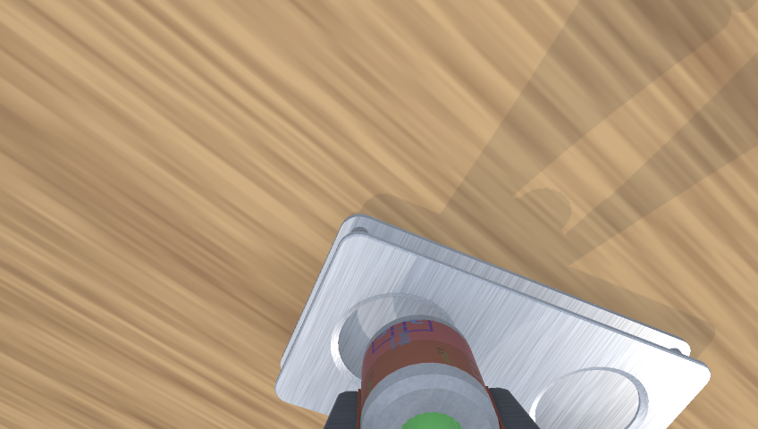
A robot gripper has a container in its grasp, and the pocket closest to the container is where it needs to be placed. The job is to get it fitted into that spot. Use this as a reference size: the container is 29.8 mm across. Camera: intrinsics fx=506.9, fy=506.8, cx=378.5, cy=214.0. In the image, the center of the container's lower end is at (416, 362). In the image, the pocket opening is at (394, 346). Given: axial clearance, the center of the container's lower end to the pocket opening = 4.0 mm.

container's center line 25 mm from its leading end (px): (427, 420)
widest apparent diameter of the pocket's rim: 114 px
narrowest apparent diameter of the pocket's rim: 91 px
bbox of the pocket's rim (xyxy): [337, 299, 451, 390]
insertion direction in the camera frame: [-0.02, -0.41, 0.91]
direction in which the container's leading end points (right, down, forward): [-0.02, -0.23, 0.97]
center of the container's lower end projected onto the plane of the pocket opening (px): (415, 352)

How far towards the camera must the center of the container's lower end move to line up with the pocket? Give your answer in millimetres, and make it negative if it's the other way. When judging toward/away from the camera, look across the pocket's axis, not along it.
2.6

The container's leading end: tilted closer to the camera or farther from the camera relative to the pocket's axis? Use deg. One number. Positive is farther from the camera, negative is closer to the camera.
11

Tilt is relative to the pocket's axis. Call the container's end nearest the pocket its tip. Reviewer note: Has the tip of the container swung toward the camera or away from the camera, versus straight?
The tip has swung 11° away from the camera.
